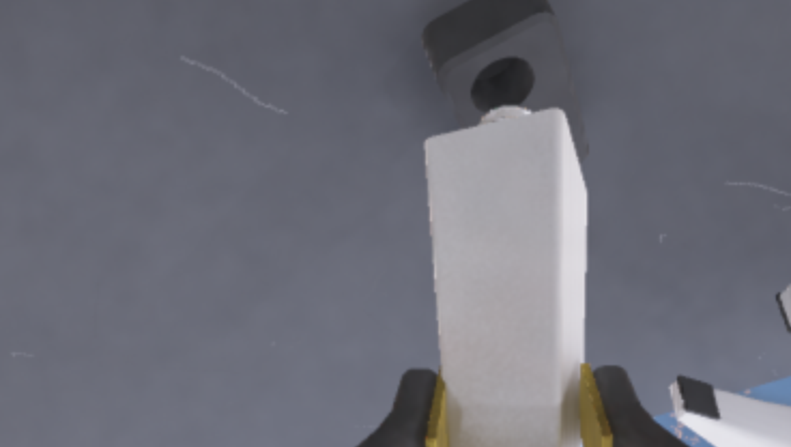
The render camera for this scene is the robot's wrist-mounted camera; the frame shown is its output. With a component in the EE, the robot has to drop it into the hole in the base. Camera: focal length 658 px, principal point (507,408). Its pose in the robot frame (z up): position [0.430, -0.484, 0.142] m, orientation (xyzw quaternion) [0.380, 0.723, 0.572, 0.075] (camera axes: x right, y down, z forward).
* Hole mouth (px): (503,86)
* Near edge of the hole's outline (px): (492,62)
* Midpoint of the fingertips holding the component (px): (514,395)
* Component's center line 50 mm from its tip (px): (513,311)
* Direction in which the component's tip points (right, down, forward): [-0.02, -0.94, 0.35]
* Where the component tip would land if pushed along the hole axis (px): (491,89)
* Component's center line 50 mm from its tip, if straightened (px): (584,300)

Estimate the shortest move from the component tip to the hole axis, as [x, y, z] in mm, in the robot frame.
[-2.1, 2.2, 0.0]

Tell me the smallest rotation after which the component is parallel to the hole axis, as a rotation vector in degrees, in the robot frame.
[-12, -13, 0]

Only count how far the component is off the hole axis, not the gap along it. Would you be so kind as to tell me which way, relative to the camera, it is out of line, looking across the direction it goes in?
Toward the camera

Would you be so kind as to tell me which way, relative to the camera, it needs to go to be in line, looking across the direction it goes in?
Away from the camera

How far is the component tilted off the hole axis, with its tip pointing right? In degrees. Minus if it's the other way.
17

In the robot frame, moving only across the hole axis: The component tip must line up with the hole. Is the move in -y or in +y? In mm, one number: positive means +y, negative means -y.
2.2

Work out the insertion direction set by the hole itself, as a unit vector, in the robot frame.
[0.00, 0.00, -1.00]
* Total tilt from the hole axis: 18°
